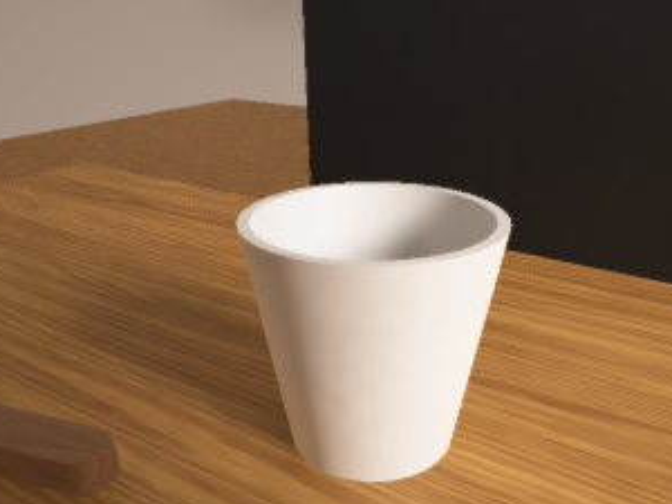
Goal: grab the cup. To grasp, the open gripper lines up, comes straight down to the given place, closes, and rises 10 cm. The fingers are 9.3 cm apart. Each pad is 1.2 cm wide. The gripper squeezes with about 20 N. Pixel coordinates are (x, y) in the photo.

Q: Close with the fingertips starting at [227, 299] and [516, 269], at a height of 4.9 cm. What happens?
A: It's held firmly, and lifts cleanly.
